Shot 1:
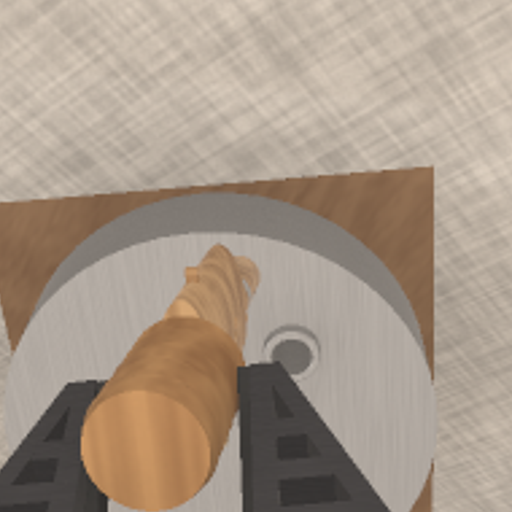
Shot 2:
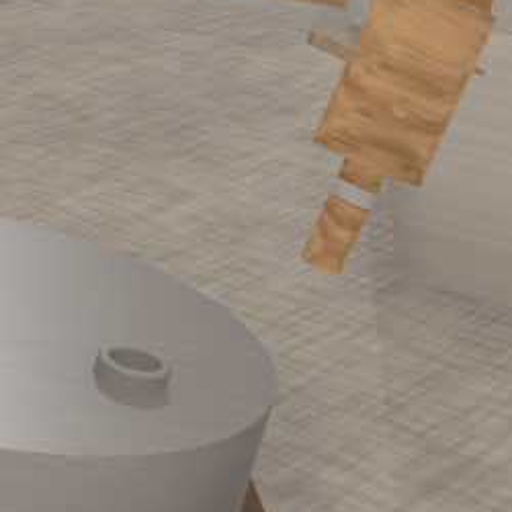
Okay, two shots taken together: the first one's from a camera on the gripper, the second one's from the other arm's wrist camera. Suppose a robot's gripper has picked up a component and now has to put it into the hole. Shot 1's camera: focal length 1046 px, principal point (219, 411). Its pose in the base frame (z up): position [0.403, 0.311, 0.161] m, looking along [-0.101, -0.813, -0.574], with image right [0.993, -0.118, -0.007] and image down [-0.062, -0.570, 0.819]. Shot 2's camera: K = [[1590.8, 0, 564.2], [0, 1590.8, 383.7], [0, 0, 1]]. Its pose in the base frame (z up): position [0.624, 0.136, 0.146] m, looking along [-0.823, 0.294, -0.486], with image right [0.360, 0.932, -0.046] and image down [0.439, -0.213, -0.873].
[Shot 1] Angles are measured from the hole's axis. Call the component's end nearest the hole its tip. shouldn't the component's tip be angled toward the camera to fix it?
yes
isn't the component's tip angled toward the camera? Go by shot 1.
no
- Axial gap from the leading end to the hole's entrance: 18.1 mm
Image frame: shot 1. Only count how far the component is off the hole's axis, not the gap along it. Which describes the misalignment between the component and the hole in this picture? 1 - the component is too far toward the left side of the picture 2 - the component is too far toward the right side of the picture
1
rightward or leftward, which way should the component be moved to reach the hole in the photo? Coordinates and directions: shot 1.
rightward
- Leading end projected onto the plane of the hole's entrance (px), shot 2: (290, 366)
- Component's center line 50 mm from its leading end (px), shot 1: (183, 380)
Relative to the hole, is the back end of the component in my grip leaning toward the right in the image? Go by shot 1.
No
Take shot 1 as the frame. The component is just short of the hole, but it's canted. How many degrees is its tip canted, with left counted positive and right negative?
-6°
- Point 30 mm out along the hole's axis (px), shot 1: (292, 442)
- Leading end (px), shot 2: (320, 266)
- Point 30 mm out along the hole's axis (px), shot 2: (183, 177)
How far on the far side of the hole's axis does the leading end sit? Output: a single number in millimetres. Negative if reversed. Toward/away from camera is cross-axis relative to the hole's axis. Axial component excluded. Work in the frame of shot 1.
-25.6
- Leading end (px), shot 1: (239, 275)
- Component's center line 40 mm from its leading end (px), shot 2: (424, 37)
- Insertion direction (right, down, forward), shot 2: [-0.33, 0.89, 0.33]
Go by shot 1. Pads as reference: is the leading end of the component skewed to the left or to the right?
Right
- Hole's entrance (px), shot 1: (291, 358)
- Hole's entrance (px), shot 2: (135, 359)
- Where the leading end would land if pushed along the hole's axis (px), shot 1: (243, 234)
